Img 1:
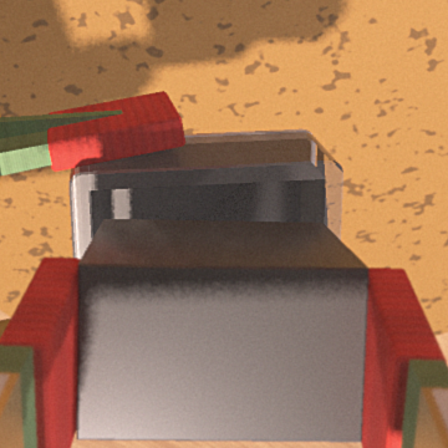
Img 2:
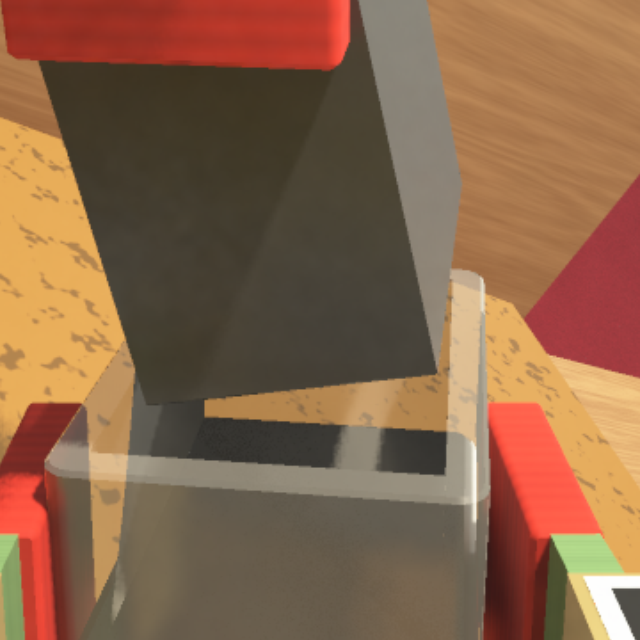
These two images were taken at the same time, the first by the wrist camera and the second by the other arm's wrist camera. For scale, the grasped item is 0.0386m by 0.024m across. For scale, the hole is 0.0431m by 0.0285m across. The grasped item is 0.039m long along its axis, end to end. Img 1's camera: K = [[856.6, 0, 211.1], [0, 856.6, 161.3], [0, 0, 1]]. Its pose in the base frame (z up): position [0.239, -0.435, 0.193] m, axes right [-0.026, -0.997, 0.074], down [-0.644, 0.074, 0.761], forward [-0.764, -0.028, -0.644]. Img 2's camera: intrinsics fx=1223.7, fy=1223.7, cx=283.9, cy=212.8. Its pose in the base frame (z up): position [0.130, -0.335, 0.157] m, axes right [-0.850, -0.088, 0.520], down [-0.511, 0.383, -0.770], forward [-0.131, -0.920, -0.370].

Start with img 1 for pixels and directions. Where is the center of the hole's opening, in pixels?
[209, 257]

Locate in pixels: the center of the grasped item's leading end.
[212, 287]

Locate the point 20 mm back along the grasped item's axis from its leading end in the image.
[216, 317]

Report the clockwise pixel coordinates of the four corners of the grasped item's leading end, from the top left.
[104, 218], [322, 222], [317, 354], [102, 351]

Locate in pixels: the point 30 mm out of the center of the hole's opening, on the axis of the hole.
[235, 336]

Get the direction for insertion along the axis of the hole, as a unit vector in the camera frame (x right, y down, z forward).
[-0.13, -0.29, 0.95]

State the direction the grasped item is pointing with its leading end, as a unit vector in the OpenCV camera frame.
[-0.03, -0.09, 1.00]

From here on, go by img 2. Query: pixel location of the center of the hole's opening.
[299, 351]

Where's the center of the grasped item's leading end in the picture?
[324, 283]

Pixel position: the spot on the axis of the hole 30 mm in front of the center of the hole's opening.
[298, 40]

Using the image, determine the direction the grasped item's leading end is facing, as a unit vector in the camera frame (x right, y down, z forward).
[0.23, 0.91, 0.36]

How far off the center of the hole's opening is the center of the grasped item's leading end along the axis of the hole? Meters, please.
0.0074 m

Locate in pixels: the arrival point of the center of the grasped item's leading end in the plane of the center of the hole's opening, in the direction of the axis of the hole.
[324, 355]

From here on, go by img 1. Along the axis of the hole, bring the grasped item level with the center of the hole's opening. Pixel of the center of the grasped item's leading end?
[207, 270]

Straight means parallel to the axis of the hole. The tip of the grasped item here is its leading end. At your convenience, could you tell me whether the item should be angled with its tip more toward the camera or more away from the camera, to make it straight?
Toward

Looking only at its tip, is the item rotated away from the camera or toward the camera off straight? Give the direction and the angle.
Away from the camera, 13°

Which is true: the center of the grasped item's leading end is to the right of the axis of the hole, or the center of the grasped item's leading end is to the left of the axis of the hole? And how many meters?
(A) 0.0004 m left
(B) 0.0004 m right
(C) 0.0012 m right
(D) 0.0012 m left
D

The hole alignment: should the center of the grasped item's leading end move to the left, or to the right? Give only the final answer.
right

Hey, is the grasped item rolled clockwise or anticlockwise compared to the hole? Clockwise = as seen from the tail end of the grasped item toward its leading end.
clockwise

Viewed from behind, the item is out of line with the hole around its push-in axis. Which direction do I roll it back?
Counterclockwise

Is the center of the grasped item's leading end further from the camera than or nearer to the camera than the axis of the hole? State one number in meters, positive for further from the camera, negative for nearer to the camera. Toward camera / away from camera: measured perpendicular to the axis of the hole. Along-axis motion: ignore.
0.0022

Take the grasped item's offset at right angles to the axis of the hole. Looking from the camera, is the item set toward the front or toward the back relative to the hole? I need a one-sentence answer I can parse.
It is set toward the back.

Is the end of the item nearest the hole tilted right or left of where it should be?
right

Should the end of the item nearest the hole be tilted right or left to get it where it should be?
left

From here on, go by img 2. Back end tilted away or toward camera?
toward

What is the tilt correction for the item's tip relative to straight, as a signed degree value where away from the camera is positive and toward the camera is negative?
-4°

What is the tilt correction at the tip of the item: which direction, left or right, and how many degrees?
Left, 13°

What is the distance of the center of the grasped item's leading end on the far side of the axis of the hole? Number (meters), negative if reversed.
-0.0008

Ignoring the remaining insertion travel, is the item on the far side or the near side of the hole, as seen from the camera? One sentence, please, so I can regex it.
It is on the near side.
